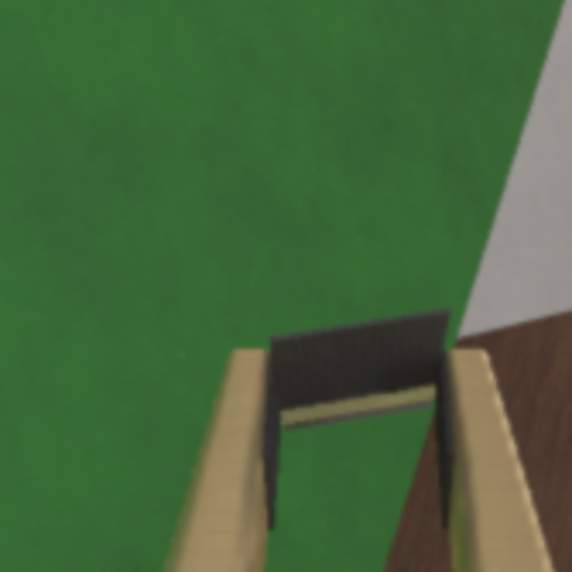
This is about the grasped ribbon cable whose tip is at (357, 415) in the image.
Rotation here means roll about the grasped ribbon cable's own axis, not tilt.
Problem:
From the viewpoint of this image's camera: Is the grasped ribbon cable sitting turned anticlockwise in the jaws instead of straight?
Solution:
Yes

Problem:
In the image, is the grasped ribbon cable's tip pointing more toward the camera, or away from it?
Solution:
Away
